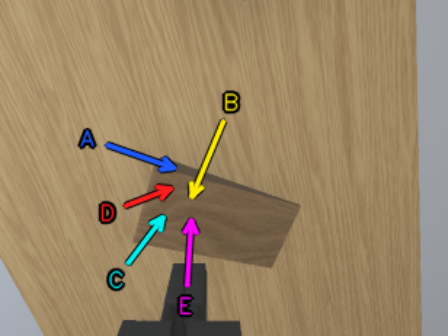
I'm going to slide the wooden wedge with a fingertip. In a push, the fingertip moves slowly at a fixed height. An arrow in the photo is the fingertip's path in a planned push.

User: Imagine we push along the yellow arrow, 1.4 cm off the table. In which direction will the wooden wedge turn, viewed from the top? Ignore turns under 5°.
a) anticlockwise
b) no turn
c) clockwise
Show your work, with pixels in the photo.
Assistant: The push goes from (223, 121) to (192, 196).
In the photo, it goes mostly down.
The center of mass is at (200, 213).
The push's line passes left of the center of mass.
Pushing down, left of the center of mass, turns it counterclockwise.
Answer: a
